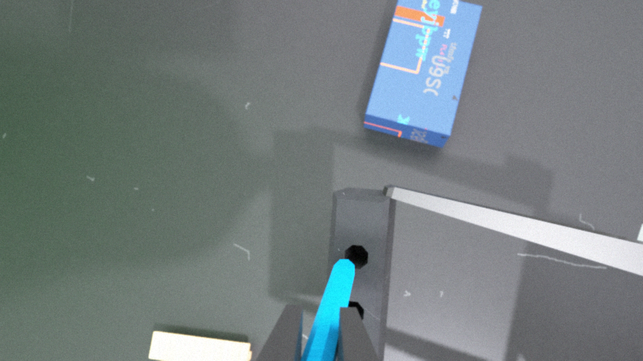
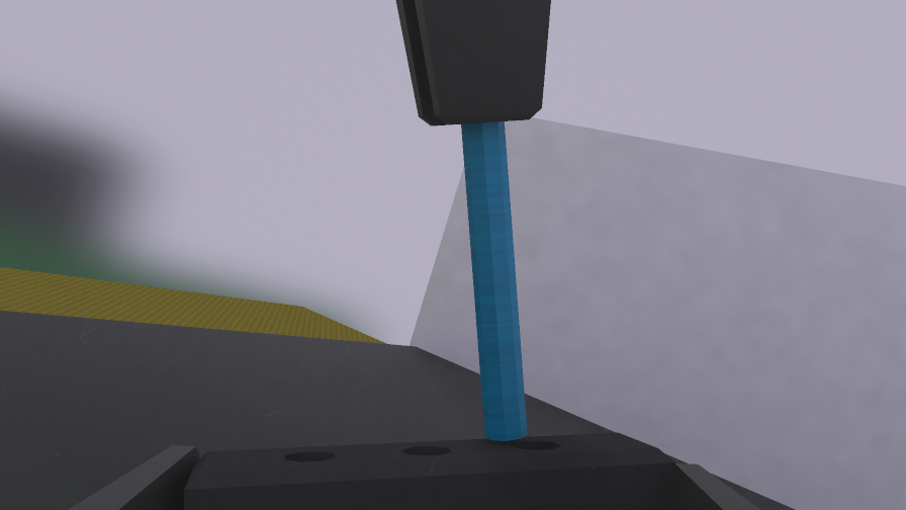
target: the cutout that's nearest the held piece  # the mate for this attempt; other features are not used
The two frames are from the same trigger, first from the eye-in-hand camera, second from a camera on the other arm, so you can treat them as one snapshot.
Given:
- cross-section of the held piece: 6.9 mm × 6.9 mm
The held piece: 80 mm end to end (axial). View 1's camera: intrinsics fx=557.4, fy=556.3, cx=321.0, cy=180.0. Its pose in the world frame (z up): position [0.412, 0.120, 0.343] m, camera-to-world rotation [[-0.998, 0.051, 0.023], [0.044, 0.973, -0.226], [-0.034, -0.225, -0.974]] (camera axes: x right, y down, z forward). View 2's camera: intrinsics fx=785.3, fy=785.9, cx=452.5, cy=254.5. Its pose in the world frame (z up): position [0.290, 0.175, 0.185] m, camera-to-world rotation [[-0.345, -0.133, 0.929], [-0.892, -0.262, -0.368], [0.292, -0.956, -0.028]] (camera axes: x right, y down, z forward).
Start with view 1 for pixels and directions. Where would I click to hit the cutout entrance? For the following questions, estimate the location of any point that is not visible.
(356, 256)
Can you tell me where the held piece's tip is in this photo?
(344, 269)
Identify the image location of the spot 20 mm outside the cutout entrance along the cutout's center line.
(346, 268)
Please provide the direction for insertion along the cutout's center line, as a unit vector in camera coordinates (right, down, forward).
[0.20, -0.03, 0.98]
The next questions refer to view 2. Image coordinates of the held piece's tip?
(506, 434)
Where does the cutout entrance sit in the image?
(536, 445)
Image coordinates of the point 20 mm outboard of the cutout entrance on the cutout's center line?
(535, 328)
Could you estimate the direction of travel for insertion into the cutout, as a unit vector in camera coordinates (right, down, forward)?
[0.00, 1.00, -0.05]
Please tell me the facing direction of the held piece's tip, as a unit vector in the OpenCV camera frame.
[0.08, 1.00, 0.06]
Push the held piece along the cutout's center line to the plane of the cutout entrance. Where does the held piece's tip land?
(506, 442)
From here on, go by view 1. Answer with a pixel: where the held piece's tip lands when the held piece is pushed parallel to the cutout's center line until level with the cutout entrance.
(345, 268)
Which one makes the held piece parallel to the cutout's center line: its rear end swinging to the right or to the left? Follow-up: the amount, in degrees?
left, 4 deg
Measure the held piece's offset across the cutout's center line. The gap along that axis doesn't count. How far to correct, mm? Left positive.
-3.8 mm
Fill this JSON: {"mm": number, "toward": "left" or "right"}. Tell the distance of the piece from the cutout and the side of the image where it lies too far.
{"mm": 3.8, "toward": "left"}
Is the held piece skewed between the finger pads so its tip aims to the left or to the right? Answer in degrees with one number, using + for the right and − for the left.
6
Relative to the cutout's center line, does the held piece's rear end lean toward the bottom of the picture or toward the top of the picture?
down
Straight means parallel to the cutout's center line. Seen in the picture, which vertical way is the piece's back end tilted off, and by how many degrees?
Down, 6°
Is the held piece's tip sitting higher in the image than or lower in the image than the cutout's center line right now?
lower
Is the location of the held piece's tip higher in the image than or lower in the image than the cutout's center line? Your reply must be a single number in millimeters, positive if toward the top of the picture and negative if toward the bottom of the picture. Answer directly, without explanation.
-4.1
